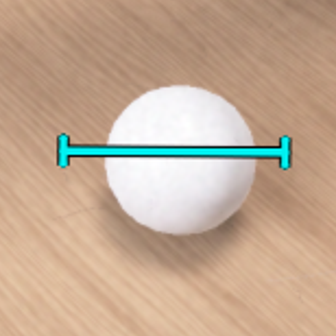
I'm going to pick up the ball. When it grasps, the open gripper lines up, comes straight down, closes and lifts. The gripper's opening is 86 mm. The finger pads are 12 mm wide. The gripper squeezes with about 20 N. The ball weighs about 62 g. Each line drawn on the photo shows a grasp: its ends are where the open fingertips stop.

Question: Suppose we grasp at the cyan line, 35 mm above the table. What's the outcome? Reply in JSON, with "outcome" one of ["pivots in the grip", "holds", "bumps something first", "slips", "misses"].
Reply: {"outcome": "holds"}
